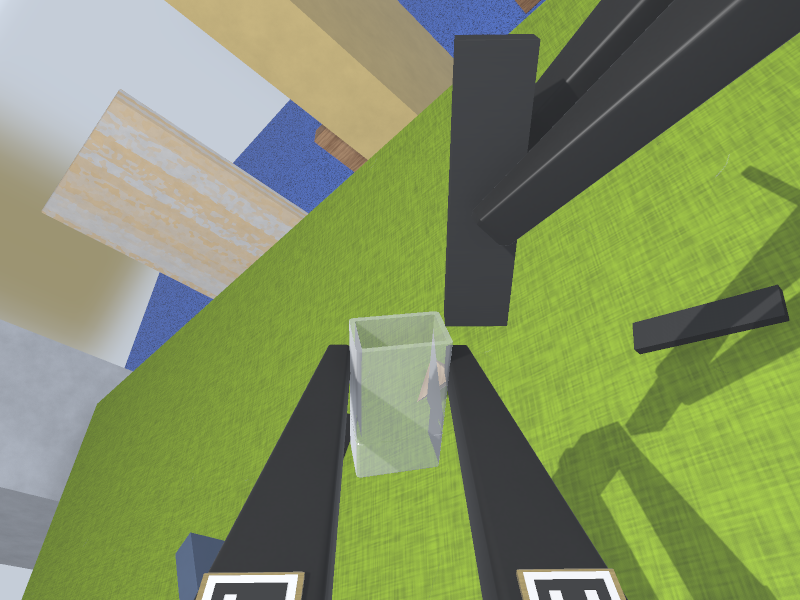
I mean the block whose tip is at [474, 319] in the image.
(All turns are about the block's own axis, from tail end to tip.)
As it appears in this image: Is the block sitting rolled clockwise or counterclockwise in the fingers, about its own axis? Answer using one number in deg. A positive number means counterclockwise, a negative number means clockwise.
-12.0
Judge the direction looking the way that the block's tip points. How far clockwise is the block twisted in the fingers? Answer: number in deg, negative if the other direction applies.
12.0
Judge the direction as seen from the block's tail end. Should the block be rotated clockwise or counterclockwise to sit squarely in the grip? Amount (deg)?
Counterclockwise, 12.0 degrees
